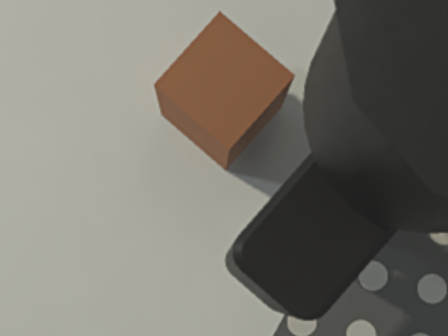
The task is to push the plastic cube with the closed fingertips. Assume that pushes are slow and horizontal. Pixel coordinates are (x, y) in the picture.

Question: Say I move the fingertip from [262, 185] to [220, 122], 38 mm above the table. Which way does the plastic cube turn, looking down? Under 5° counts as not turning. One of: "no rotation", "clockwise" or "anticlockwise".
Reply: clockwise
